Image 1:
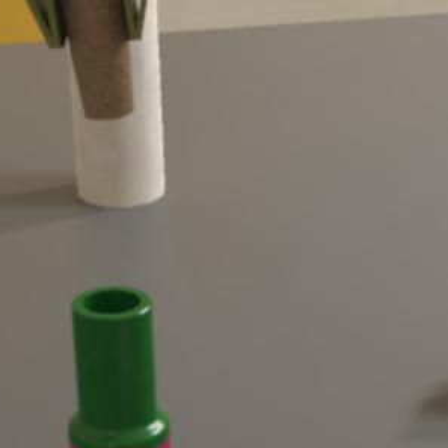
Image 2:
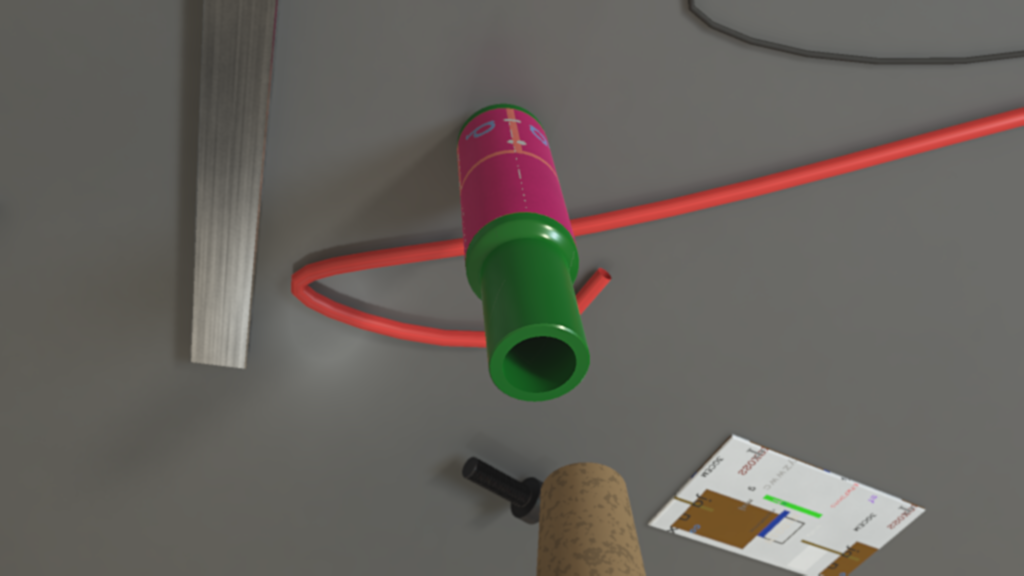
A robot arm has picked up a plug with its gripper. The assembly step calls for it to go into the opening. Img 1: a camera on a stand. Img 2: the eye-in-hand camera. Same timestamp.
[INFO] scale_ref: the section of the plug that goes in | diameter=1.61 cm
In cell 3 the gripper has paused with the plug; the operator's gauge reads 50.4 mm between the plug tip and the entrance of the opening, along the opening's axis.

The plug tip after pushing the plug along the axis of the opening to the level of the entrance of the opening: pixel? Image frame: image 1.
(119, 278)

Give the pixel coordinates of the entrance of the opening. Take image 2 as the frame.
(539, 365)

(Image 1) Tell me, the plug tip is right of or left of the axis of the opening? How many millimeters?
right, 2.5 mm

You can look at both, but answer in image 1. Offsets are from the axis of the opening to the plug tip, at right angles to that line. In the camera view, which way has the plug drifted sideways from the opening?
To the right

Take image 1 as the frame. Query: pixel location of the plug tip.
(109, 112)

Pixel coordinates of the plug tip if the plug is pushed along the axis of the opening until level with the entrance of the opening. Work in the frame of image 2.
(546, 306)

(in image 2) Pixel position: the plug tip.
(583, 491)

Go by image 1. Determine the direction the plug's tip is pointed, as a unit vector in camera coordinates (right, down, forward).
[0.09, 0.87, 0.49]

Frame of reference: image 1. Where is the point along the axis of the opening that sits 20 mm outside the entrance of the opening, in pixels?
(107, 236)

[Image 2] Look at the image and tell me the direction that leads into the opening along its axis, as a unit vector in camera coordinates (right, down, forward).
[-0.09, -0.58, 0.81]

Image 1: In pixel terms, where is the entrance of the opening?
(111, 301)

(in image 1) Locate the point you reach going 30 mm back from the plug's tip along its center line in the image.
(93, 5)

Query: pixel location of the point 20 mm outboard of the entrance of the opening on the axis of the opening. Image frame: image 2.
(550, 429)

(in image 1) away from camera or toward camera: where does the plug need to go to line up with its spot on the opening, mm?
toward camera, 16.1 mm

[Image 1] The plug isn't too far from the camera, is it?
Yes, it is.

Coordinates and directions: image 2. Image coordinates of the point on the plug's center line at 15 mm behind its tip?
(590, 571)
